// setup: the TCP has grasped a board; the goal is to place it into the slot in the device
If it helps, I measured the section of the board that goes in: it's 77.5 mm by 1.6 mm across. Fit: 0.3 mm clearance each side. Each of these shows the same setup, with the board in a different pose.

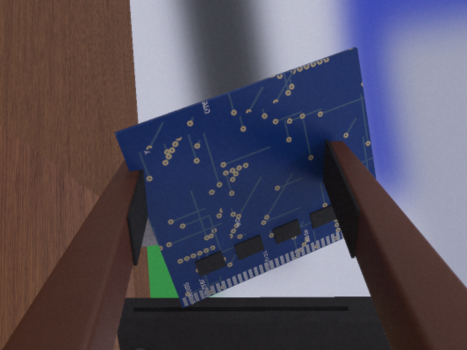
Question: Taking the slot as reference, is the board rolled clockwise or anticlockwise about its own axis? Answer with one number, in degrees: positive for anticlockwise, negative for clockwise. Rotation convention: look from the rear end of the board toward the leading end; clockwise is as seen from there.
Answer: 20
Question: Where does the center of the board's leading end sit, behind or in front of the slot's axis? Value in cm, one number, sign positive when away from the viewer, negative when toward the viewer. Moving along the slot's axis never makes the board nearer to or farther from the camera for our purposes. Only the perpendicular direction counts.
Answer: 0.4
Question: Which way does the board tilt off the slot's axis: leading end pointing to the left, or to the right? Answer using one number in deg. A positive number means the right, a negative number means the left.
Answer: 13
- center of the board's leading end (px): (285,262)
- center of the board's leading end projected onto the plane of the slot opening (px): (284,302)

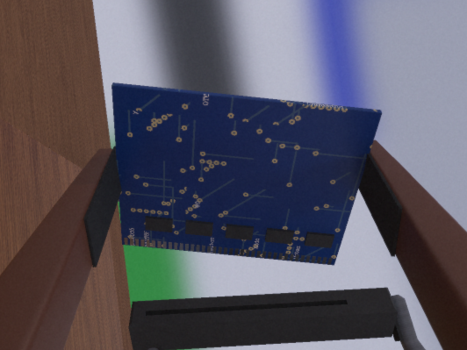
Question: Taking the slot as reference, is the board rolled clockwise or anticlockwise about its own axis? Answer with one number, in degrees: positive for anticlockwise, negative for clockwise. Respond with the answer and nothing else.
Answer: -6
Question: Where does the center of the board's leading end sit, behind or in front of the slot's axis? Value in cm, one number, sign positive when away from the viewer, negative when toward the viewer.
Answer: 0.4
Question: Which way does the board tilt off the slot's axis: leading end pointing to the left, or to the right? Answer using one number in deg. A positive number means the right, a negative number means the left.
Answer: -6
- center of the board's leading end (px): (228,253)
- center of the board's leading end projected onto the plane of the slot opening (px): (229,300)

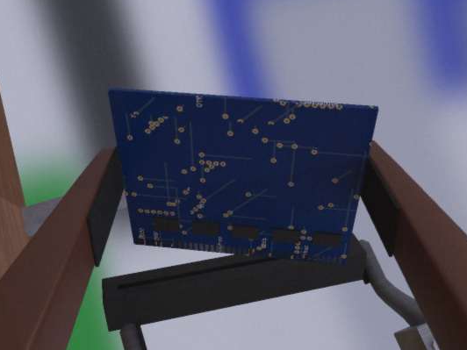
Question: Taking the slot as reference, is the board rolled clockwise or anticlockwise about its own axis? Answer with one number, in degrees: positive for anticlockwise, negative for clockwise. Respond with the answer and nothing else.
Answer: -21
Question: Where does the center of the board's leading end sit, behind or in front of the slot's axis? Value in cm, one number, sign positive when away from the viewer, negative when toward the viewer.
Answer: -0.2
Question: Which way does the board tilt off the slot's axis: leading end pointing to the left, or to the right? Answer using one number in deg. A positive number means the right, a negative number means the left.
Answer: -1
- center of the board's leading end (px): (237,253)
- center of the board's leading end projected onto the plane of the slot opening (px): (237,272)

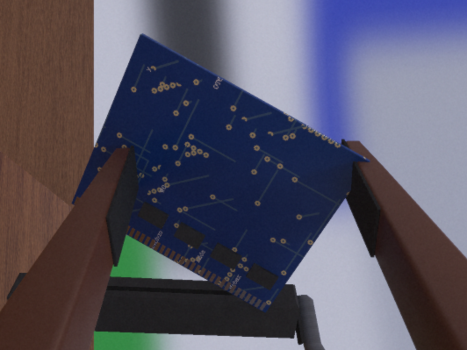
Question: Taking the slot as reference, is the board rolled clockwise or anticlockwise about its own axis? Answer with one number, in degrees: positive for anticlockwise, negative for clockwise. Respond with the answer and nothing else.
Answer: -15
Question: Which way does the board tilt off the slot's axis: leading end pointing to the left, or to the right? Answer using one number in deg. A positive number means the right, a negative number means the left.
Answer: -21
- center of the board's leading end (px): (168,257)
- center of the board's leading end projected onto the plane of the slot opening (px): (167,288)

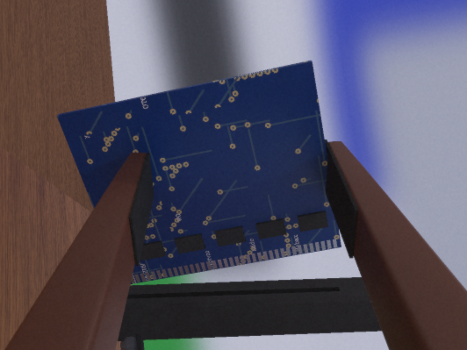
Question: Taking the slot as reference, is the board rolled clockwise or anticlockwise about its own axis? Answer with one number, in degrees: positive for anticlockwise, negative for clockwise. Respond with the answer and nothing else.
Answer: -2
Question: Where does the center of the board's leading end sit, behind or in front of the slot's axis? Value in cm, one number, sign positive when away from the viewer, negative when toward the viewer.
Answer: 0.0
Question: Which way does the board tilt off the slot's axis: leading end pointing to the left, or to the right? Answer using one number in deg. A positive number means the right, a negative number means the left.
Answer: 11
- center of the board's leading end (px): (230,265)
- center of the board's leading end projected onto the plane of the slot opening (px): (231,292)

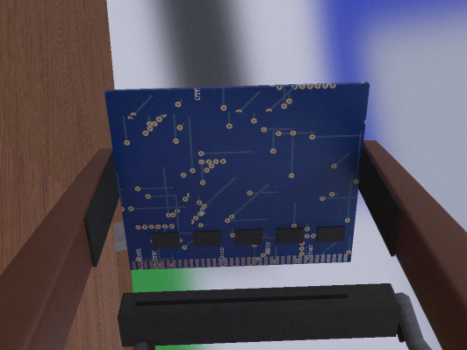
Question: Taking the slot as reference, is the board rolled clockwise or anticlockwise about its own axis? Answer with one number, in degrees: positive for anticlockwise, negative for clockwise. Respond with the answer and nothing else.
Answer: 0
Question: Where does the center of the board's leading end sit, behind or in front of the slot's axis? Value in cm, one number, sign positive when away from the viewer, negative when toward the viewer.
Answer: 0.0
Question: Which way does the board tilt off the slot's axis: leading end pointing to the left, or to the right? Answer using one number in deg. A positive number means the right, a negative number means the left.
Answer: 0
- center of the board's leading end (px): (240,265)
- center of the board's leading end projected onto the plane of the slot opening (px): (241,299)
